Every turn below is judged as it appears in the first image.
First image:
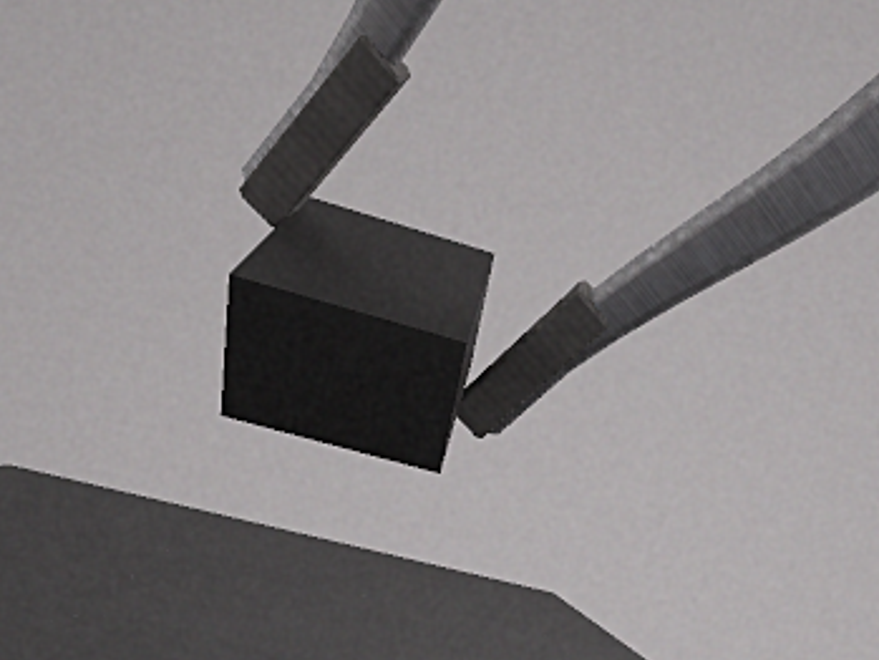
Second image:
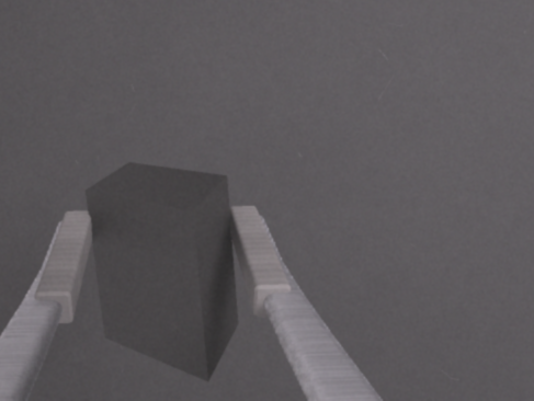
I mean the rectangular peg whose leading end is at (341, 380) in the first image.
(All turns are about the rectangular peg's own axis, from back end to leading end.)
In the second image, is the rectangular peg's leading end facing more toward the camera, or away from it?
Away
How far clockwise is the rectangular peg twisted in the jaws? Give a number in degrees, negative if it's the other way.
-32
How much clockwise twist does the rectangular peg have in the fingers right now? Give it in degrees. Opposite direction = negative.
-32
